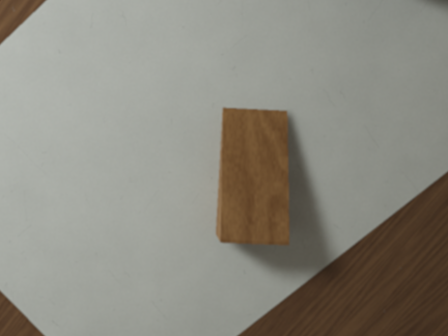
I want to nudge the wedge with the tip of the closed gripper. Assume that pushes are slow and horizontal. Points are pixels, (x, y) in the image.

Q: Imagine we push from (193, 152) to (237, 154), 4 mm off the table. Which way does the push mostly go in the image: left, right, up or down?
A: right

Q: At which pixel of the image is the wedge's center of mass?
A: (251, 192)

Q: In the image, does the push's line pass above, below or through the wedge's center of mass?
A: Above it

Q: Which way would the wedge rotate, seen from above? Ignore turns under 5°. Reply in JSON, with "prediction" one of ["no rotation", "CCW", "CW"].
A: {"prediction": "CW"}
